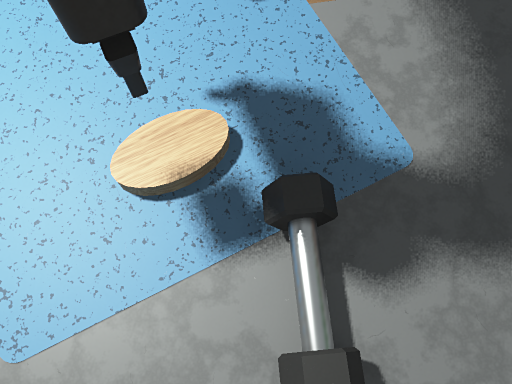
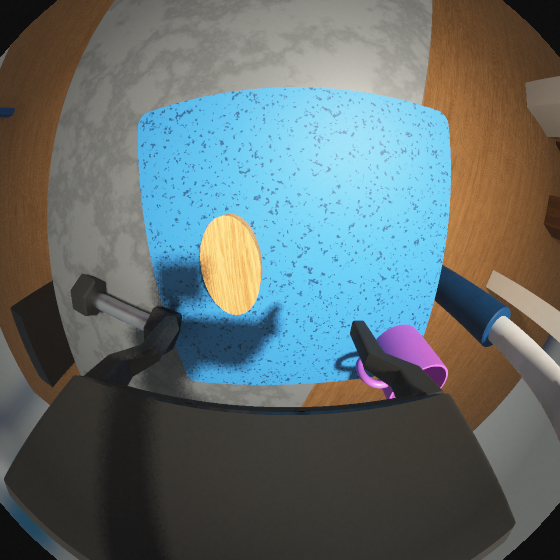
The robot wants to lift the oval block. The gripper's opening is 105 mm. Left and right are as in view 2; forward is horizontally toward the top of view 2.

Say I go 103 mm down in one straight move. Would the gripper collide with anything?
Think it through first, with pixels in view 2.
Path of the gripper's tip: (261, 328) to (270, 268)
Height above the table: 131 mm to 28 mm
Nothing is in the way.
Answer: No
